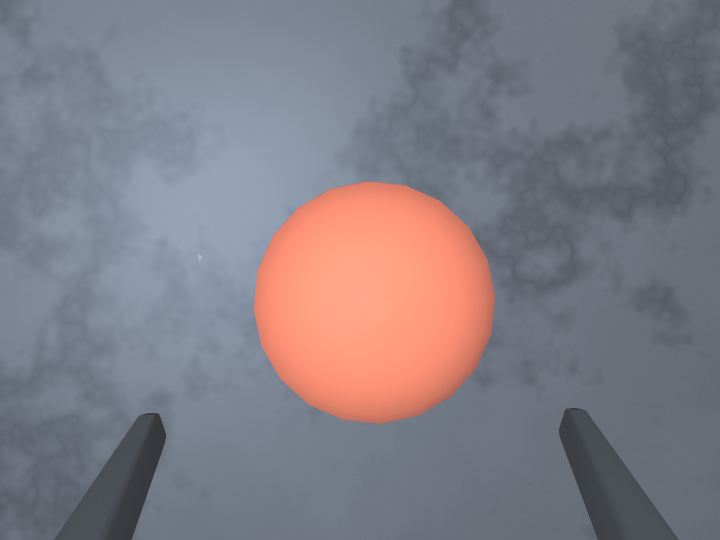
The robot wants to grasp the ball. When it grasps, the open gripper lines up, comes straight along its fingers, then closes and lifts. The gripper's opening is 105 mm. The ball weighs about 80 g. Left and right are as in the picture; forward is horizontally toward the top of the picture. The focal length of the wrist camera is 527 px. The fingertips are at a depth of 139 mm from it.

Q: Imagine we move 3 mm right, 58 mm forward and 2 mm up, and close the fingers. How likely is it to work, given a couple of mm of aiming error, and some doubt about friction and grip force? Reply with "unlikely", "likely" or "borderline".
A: borderline

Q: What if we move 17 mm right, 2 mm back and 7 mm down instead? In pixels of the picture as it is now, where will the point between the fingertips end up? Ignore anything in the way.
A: [423, 422]
